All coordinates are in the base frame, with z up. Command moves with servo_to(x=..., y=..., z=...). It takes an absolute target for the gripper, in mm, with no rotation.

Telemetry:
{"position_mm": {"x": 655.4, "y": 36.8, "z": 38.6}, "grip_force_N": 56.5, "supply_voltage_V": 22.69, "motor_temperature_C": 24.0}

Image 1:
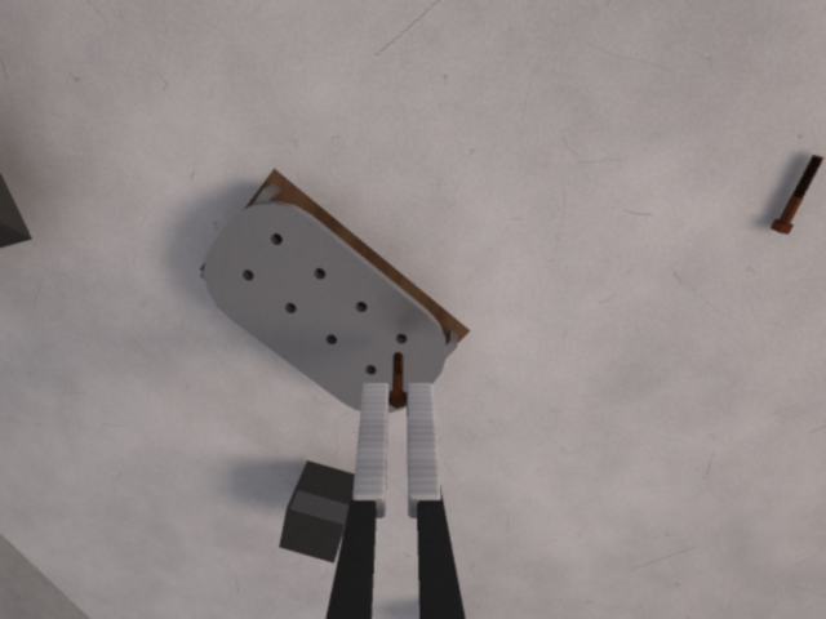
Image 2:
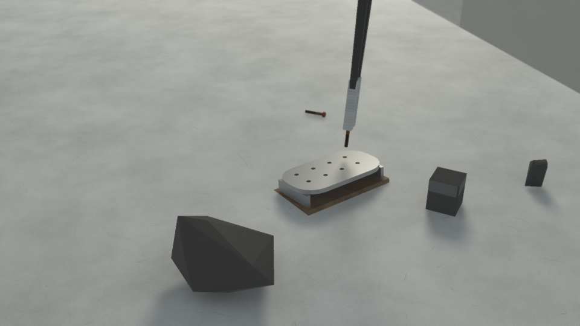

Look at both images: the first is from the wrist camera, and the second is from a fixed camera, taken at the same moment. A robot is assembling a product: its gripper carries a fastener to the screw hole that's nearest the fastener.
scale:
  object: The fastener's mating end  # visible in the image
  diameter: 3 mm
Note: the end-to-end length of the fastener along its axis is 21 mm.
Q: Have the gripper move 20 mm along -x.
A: servo_to(x=635.4, y=36.8, z=38.6)
